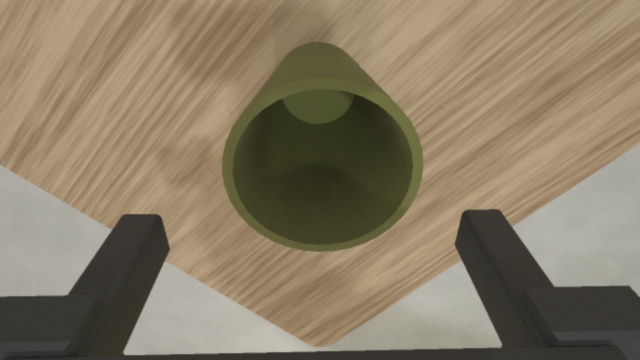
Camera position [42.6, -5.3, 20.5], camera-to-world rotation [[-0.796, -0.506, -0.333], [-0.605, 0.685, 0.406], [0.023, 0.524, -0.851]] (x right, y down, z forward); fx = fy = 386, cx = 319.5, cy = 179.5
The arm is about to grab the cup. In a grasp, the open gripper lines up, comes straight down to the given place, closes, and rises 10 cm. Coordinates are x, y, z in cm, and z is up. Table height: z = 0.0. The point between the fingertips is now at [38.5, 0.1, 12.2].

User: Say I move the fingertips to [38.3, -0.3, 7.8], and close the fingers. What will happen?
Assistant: It's held firmly, and lifts cleanly.

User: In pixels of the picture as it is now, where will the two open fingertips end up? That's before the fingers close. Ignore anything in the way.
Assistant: [212, 153] and [429, 151]

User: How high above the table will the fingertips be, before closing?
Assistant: 7.8 cm
